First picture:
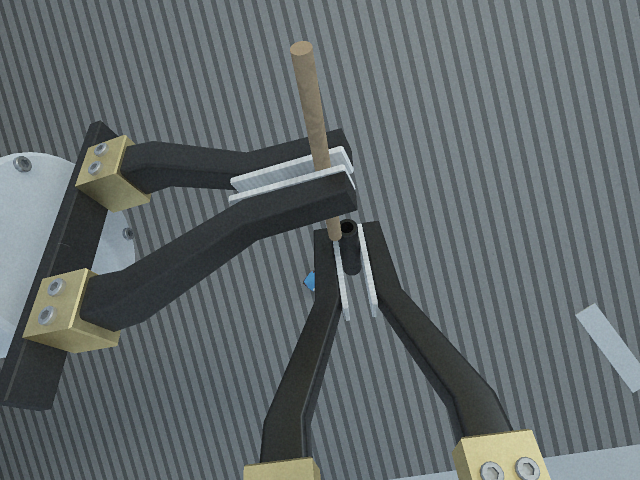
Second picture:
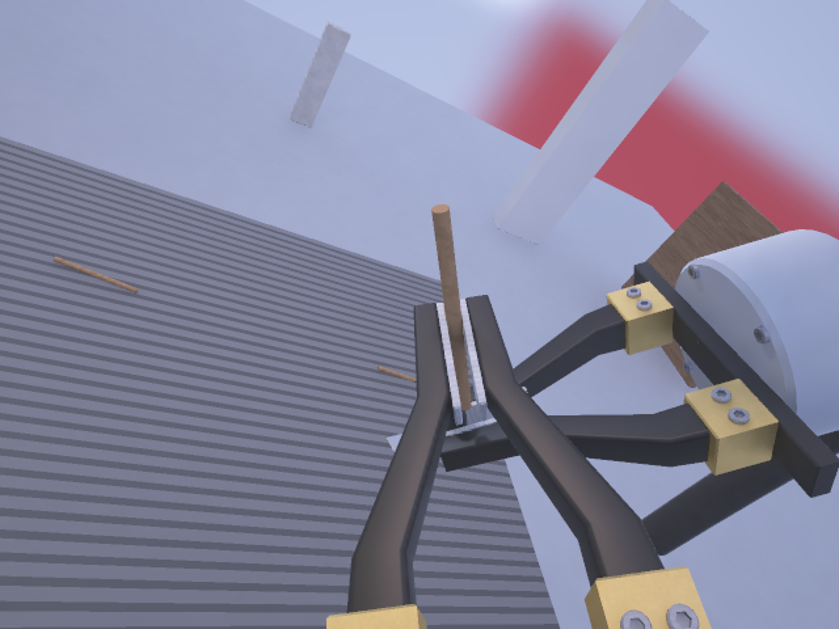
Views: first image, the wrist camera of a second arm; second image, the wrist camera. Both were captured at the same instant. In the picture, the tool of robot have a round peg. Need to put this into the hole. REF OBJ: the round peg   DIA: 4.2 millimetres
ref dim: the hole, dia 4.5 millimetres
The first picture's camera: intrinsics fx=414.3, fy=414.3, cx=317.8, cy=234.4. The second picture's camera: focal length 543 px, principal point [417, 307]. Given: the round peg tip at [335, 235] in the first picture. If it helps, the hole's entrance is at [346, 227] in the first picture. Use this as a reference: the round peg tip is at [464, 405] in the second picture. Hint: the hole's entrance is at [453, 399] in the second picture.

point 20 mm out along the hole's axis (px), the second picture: [446, 353]
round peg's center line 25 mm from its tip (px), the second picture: [457, 345]
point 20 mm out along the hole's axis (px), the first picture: [341, 190]
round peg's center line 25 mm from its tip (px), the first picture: [326, 188]
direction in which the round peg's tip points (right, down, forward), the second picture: [0.14, 0.79, 0.60]
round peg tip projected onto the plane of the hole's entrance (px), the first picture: [335, 236]
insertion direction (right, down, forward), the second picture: [0.14, 0.79, 0.60]
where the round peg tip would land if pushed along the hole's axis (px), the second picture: [465, 407]
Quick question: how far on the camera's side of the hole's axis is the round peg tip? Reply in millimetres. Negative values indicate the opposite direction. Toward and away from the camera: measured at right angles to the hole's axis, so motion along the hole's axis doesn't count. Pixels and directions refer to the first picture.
2.9
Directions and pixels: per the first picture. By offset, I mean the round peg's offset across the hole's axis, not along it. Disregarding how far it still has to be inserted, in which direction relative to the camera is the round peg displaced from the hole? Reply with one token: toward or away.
toward
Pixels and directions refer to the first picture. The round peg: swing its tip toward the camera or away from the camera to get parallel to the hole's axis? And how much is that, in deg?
0°
